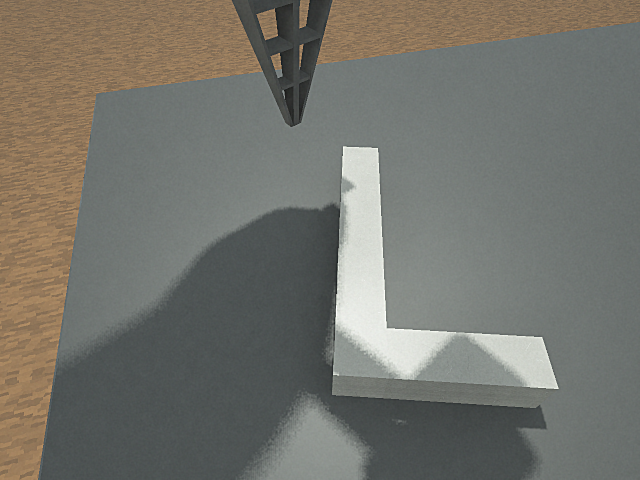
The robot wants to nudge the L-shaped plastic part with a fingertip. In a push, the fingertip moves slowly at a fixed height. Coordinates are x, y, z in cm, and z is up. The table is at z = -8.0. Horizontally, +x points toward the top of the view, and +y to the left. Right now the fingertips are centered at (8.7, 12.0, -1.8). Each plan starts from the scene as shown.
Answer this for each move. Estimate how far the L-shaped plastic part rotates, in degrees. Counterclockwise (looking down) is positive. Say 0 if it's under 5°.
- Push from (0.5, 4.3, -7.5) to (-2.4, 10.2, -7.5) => -19
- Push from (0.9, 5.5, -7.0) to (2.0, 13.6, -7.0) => -34
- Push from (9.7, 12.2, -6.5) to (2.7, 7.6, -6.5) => -12
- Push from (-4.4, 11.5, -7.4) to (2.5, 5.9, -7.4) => 14
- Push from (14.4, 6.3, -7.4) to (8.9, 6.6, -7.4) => 0
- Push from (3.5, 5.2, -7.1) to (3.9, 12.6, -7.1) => 35
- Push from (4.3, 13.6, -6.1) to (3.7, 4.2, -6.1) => -35
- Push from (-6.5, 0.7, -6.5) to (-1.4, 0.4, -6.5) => 18
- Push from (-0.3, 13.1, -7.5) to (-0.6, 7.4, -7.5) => 17
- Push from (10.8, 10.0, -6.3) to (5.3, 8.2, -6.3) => -11
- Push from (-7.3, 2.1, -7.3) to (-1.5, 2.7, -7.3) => 15
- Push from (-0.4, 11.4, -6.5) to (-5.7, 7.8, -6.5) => 12
